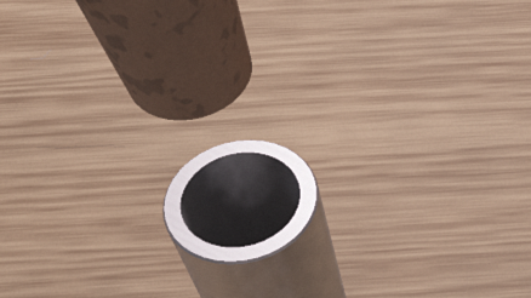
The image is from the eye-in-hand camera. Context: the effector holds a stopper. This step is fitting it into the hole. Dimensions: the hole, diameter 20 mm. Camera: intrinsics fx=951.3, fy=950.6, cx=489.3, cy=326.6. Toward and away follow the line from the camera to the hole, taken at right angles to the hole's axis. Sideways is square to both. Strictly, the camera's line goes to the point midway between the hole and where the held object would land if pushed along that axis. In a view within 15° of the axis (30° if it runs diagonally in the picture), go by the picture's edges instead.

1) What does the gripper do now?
Move the stopper 2.5 mm farther from the camera. Then slide it straight in.
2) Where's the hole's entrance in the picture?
(240, 198)
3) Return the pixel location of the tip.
(189, 72)
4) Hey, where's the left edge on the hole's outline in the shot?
(181, 217)
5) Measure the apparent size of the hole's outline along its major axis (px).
122
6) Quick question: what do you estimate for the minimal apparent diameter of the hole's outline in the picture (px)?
93
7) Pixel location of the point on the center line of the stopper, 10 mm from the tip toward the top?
(167, 16)
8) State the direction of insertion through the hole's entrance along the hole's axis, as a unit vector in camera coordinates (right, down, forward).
[0.00, 0.50, 0.87]
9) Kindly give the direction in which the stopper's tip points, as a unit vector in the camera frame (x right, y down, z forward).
[0.01, 0.48, 0.88]
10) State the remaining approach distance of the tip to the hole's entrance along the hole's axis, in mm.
31.3 mm
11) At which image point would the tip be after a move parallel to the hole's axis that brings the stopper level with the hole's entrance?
(241, 210)
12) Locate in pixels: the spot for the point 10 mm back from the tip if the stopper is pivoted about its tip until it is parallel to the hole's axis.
(168, 15)
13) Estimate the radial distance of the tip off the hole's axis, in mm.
2.5
